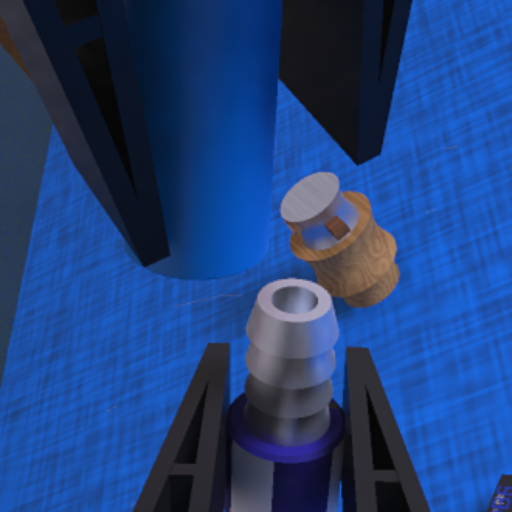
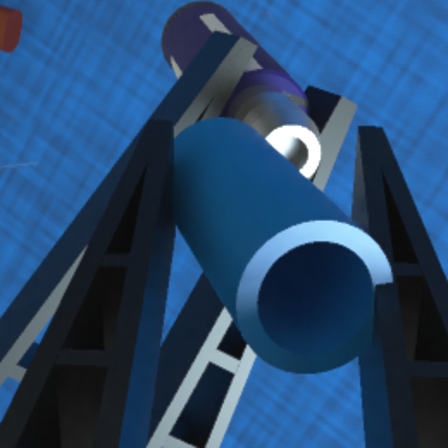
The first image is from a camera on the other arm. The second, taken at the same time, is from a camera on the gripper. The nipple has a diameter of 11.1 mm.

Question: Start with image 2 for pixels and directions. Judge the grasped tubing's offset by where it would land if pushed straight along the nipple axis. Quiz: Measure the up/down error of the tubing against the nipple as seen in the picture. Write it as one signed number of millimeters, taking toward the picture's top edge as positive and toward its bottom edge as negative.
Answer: +1.3 mm
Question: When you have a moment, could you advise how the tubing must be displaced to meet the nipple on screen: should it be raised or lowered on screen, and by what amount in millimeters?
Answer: Lowered, 1.3 mm
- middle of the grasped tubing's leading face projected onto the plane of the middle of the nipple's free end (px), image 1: (196, 322)
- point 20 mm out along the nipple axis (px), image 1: (305, 144)
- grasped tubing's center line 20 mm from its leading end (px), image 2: (255, 223)
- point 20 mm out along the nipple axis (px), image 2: (328, 204)
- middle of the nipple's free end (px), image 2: (289, 155)
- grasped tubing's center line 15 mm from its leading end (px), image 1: (197, 110)
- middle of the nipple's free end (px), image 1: (294, 299)
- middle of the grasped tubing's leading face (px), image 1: (195, 244)
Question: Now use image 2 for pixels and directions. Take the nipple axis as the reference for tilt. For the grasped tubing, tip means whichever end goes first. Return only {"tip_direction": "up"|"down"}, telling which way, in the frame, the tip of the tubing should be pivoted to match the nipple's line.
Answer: {"tip_direction": "up"}
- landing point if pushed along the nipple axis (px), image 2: (203, 151)
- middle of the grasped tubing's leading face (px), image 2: (216, 175)
